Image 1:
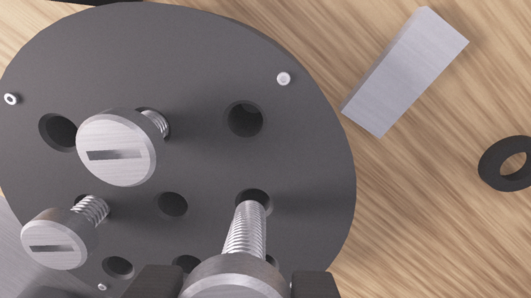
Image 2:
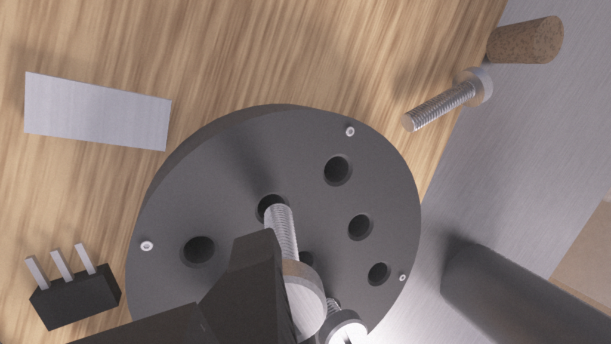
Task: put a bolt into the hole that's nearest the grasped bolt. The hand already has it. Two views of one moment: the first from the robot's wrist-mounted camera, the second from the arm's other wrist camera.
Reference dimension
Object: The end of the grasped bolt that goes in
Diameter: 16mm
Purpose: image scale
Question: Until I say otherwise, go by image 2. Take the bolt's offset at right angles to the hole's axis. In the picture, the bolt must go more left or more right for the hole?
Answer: More left
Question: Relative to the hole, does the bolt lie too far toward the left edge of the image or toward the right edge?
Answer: It lies too far toward the right edge.
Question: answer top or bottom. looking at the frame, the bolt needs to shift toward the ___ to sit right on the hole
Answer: top
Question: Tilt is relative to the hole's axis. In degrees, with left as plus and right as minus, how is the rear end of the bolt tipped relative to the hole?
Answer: +15°
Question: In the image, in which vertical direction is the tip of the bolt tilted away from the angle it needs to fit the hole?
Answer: Up
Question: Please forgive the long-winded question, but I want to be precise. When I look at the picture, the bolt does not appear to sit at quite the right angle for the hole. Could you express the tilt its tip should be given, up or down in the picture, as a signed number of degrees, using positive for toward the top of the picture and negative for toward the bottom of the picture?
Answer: -3°
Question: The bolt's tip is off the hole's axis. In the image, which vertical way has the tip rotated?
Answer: Up
